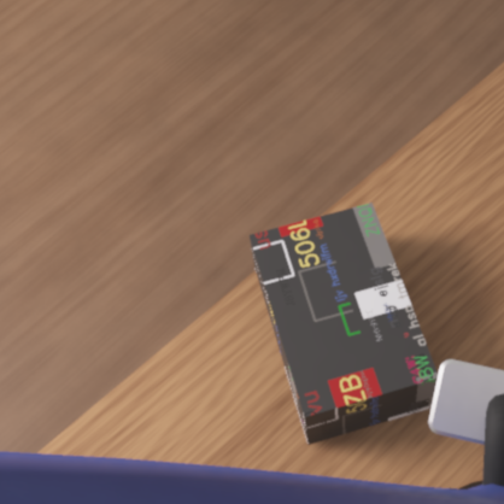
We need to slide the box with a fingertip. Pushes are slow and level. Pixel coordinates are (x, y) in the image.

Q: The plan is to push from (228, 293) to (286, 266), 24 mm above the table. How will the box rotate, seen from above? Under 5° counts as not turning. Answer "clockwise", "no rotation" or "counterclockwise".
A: clockwise
